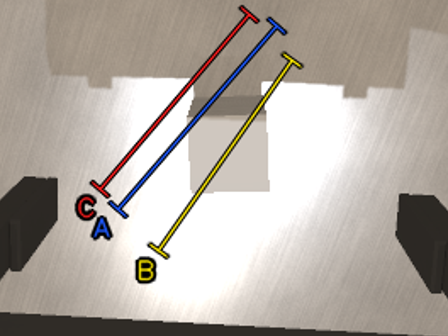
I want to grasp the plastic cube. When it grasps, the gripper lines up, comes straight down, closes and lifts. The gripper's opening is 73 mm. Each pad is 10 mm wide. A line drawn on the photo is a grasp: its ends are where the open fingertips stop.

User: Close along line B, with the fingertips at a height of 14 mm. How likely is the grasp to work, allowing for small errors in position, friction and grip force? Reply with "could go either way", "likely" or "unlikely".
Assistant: likely
